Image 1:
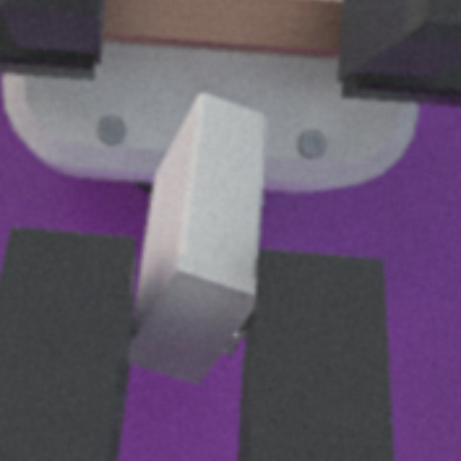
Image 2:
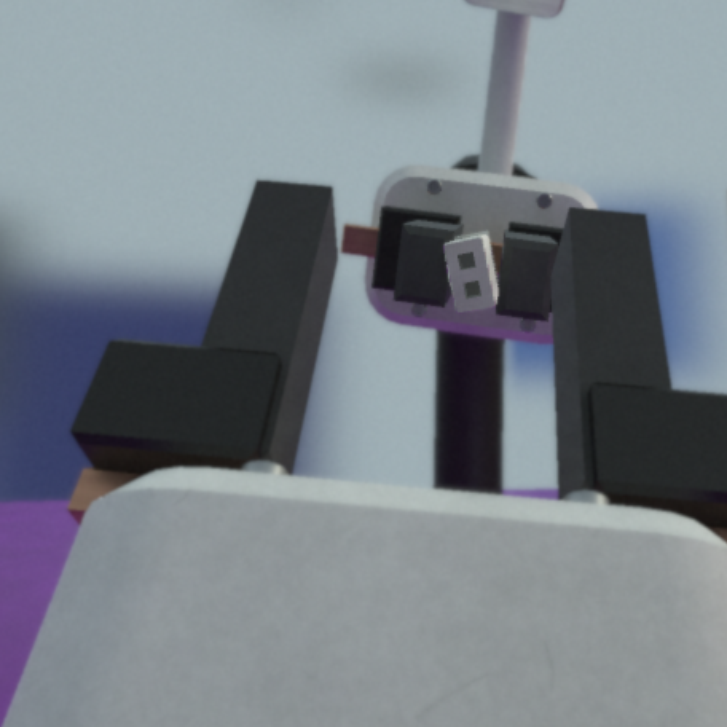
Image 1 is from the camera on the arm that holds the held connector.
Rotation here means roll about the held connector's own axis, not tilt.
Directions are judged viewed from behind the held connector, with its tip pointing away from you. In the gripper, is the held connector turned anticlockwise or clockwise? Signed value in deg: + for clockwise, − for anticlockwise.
+18.4
